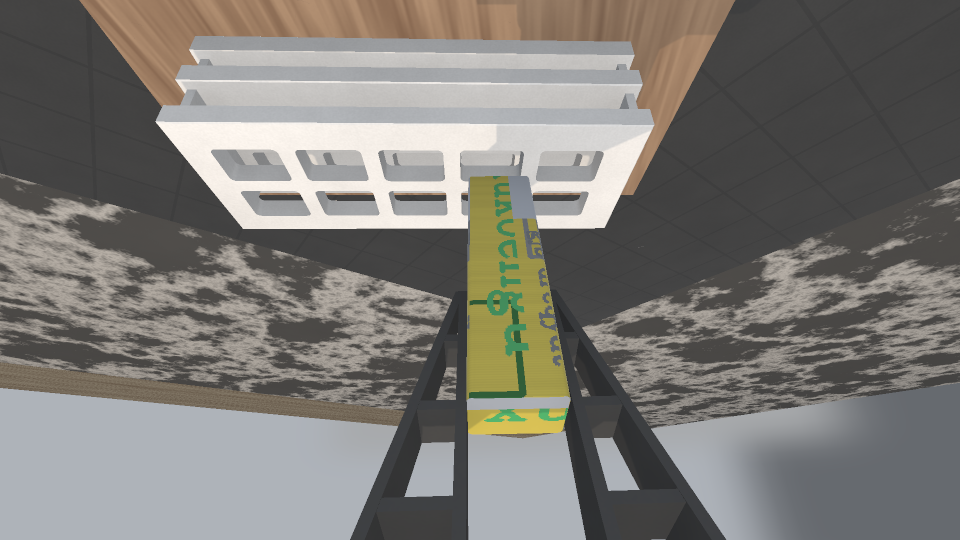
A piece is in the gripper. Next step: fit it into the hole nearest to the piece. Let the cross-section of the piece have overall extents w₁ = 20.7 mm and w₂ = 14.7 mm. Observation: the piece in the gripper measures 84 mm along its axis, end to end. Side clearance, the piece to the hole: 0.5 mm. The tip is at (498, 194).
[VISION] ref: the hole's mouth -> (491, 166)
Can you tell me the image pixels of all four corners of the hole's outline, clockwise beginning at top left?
(459, 150), (524, 150), (519, 181), (460, 181)
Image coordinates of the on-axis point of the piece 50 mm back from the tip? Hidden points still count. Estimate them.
(507, 298)
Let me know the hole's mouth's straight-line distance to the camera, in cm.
15.8 cm
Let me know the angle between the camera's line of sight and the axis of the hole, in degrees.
48°
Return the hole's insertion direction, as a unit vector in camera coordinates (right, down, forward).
[-0.02, -0.88, 0.47]
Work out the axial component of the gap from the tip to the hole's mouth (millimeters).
9.2 mm
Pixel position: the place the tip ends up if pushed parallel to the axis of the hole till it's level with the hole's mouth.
(497, 174)
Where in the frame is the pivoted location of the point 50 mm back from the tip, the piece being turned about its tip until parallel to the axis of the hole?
(504, 330)
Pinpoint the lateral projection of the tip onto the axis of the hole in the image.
(492, 187)
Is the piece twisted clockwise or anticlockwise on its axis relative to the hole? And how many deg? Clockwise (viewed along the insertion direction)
anticlockwise, 1°
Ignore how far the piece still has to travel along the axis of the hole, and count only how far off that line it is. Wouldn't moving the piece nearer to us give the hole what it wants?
Yes
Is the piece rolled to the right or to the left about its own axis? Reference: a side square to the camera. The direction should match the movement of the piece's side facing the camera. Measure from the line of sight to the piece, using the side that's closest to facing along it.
right
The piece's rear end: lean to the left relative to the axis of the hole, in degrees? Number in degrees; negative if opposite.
-1
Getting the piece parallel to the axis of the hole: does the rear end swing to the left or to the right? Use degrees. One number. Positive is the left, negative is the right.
1
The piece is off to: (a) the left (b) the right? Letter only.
b
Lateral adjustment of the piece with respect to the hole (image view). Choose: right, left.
Left
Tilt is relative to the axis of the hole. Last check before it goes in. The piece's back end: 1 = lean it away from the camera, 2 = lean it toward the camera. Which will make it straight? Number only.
1
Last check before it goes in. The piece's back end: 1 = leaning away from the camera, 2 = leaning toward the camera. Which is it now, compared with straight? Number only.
2
